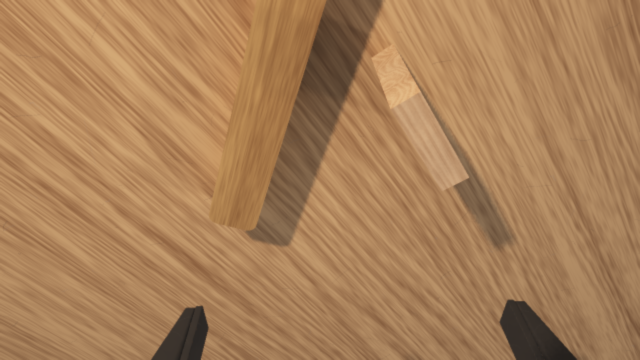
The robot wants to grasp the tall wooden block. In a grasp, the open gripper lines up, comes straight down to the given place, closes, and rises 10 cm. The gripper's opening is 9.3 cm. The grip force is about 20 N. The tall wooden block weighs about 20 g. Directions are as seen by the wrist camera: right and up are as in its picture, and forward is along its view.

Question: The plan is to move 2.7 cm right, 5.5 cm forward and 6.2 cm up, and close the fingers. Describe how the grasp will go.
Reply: It's held firmly, and lifts cleanly.

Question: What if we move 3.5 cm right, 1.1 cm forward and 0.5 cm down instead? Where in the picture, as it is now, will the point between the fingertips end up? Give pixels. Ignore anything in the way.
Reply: [454, 317]

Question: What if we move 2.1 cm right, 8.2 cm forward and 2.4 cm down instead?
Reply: [380, 308]

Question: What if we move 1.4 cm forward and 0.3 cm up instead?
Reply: [351, 290]
